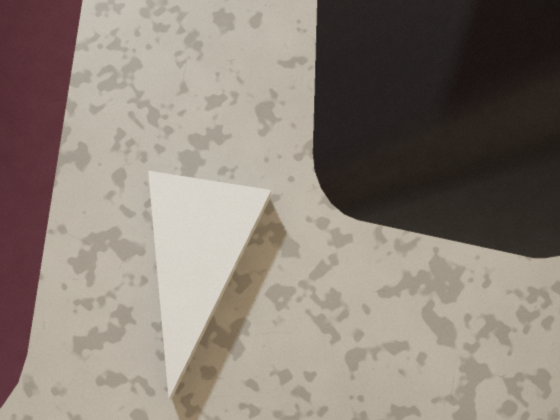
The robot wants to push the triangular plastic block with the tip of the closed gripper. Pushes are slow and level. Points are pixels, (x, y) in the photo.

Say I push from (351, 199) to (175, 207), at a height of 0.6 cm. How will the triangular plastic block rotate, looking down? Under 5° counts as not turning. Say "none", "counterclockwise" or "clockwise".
counterclockwise

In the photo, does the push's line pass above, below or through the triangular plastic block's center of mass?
Above it

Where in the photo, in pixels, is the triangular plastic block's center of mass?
(197, 252)
